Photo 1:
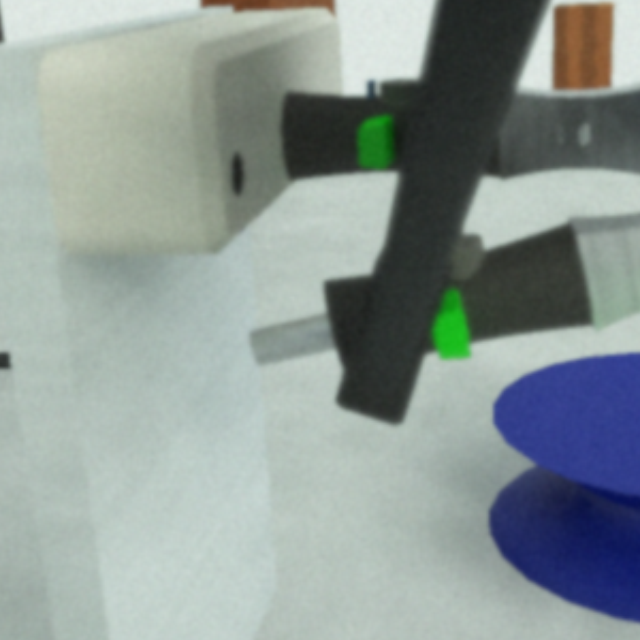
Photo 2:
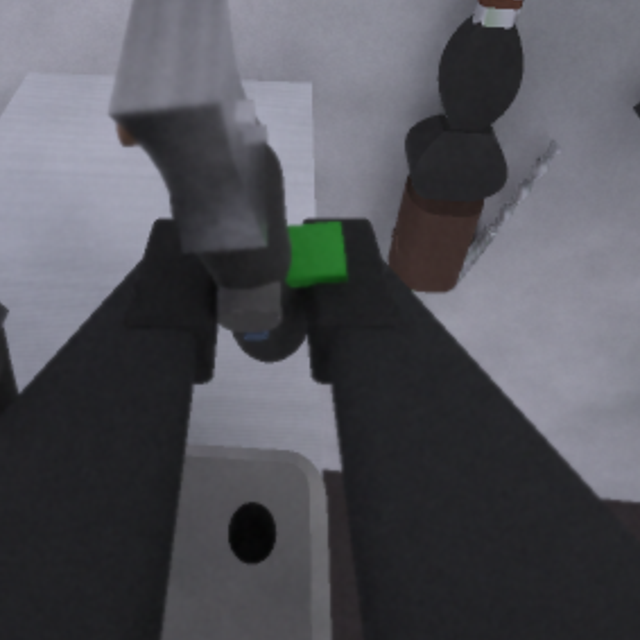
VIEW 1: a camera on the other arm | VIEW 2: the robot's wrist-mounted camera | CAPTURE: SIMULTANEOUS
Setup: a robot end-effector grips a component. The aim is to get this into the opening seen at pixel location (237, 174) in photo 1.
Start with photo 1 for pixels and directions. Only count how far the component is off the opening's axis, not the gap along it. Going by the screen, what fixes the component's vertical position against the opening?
Bring it higher
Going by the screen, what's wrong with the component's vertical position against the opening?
It's low
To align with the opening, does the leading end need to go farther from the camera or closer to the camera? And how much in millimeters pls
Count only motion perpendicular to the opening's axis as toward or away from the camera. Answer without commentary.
3 mm closer
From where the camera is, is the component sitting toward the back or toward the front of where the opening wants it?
back
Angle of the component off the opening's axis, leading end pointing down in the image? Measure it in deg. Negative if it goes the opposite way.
14
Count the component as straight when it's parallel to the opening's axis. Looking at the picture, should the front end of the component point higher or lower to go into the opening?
higher
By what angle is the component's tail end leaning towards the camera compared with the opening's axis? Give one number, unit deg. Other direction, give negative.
-5
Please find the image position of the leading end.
(255, 348)
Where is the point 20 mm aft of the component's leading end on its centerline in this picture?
(432, 308)
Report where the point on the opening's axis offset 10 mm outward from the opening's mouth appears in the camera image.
(328, 172)
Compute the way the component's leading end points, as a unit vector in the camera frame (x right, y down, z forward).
[-0.96, 0.22, 0.16]
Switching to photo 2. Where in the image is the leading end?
(280, 335)
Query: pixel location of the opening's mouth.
(252, 532)
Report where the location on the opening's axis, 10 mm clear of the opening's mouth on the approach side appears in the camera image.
(251, 489)
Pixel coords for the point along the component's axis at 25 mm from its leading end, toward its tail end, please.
(247, 245)
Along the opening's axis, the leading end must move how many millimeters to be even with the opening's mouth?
1 mm
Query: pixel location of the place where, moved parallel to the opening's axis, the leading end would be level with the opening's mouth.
(280, 340)
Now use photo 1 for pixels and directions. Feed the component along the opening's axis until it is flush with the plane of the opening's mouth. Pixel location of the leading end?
(245, 348)
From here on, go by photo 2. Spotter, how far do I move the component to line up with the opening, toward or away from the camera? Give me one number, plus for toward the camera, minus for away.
+19 mm
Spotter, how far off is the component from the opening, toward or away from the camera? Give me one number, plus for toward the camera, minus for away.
-19 mm
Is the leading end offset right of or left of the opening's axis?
Right
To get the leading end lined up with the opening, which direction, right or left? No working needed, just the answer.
Left
